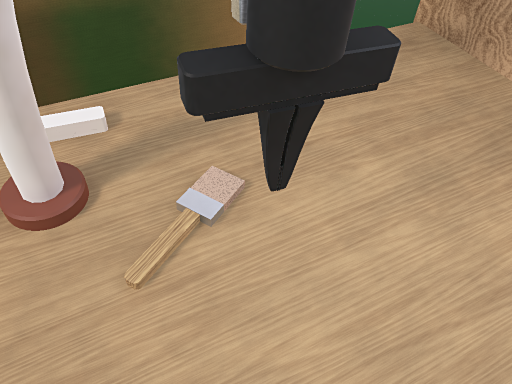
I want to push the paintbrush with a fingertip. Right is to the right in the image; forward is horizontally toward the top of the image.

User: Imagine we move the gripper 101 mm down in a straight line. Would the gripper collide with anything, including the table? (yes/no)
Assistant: no
